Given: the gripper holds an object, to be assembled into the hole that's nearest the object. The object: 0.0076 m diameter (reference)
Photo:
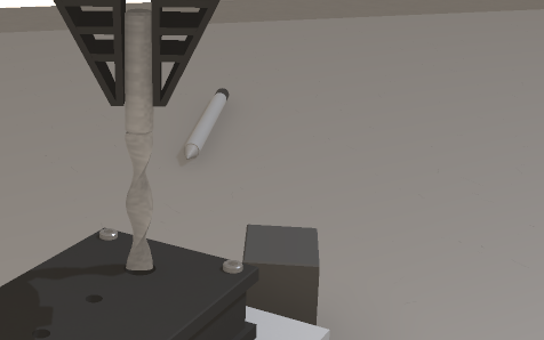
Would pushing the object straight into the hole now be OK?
Yes. It's lined up and straight, so guide it straight in.

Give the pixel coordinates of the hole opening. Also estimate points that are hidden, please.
x=139, y=268

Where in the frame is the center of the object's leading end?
x=139, y=268

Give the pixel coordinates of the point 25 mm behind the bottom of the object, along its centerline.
x=139, y=184

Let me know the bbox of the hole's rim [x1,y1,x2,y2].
[123, 261, 155, 275]

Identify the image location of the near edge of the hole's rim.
x=139, y=275

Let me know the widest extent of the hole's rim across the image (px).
32

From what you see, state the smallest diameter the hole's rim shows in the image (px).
14

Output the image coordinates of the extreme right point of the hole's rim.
x=155, y=268

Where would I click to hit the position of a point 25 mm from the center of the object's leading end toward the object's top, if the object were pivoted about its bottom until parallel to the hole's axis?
x=139, y=184

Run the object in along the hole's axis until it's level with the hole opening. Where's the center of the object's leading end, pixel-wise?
x=139, y=268

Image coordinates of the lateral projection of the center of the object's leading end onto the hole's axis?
x=139, y=267
